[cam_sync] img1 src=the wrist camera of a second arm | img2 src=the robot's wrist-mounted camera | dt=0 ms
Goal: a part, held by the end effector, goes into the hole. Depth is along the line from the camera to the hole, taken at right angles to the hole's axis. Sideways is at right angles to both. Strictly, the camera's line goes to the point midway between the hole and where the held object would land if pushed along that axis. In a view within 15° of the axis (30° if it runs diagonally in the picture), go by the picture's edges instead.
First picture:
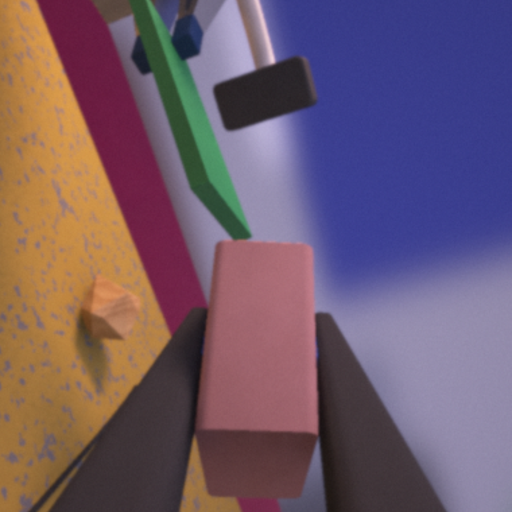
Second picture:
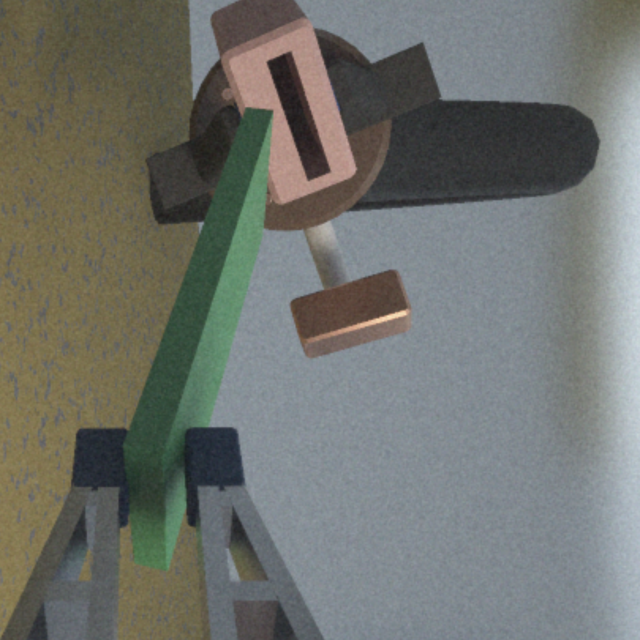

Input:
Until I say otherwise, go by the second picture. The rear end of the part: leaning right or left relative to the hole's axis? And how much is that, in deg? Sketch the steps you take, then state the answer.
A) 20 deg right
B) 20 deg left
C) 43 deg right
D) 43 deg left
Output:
Tip at (255, 174)
50 mm back along its center line: (209, 317)
If it were straight, that would be at (282, 273)
The difference has a component of 86.4 px left
At about 5.17 px/mm, that's 86.4 / 5.17 = 16.7 mm
Its rear end leans asin(16.7 / 50) = 20° that way, so its tip points right
Answer: B

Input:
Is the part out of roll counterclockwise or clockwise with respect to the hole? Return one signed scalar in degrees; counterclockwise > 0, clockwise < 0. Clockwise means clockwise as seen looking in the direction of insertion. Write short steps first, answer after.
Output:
Across its tip, its midline runs from (242, 172) to (268, 176)
Matched to the hole, that would run from (242, 177) to (267, 171)
So it's rolled about 23° clockwise
Answer: -23

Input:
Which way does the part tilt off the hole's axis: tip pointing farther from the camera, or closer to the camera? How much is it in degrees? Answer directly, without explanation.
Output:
6 deg closer

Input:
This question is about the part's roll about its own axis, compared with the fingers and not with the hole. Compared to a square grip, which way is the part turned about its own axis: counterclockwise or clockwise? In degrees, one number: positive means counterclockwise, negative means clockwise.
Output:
2

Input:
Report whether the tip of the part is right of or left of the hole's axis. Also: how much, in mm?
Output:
15.1 mm left

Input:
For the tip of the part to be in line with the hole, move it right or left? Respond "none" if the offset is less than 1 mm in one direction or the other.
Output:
Right

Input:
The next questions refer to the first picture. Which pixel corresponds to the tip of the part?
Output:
(224, 215)

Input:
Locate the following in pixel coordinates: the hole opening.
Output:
(269, 291)

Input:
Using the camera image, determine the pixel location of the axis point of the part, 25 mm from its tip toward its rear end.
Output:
(204, 159)

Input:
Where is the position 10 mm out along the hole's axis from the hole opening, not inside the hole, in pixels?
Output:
(270, 264)

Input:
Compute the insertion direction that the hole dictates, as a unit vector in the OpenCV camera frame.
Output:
[-0.01, 0.83, -0.56]

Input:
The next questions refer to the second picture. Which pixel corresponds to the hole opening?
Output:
(299, 118)

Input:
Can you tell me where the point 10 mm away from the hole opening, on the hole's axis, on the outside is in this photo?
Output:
(305, 131)

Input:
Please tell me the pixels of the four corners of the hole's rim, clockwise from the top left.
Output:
(266, 61), (291, 50), (331, 172), (307, 181)

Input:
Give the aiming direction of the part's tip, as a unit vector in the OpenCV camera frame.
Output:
[0.27, -0.72, 0.64]

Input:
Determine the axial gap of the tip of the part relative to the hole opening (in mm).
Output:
32.7

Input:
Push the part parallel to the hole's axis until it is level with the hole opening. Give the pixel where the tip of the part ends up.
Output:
(242, 129)

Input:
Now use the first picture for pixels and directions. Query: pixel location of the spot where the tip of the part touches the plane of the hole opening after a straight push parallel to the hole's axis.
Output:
(216, 296)
